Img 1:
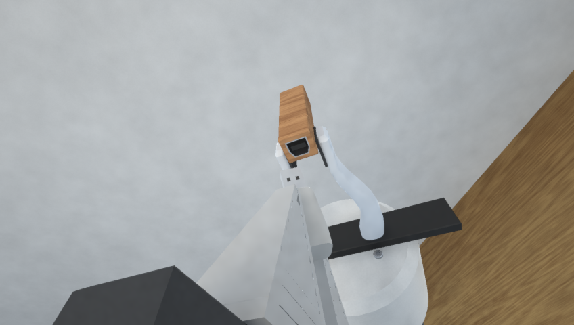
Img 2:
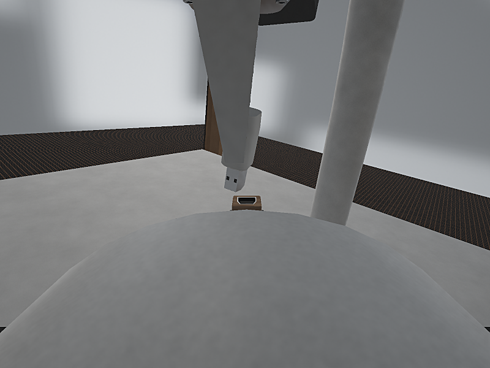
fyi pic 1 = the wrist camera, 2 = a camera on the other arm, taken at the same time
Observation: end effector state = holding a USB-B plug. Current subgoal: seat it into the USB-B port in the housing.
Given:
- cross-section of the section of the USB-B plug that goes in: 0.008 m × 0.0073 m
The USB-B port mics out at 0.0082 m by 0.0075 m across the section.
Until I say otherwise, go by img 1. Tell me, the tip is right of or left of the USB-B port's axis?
left

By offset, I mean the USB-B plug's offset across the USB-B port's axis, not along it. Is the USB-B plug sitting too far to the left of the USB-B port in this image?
Yes

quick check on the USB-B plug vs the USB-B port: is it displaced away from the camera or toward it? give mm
away from the camera, 6.6 mm

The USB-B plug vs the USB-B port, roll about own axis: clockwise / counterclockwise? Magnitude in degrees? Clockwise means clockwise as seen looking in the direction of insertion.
clockwise, 19.8°

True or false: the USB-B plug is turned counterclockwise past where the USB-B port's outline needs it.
False

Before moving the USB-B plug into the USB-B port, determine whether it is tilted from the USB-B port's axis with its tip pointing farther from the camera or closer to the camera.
closer

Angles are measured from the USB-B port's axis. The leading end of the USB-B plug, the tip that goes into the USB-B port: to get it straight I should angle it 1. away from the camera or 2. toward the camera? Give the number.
1
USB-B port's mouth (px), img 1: (298, 147)
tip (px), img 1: (289, 174)
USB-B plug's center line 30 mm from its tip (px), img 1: (311, 240)
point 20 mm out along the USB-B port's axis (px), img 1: (301, 180)
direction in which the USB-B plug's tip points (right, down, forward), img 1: [-0.24, -0.70, 0.68]
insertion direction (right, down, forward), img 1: [-0.01, -0.62, 0.78]
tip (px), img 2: (233, 186)
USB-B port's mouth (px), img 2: (246, 200)
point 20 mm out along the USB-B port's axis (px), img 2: (246, 160)
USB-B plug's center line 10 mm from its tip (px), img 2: (236, 167)
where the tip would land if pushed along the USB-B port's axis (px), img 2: (233, 205)
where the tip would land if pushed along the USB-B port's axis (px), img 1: (289, 160)

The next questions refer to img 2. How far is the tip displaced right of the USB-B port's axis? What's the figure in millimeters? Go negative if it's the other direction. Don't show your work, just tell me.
-6.3
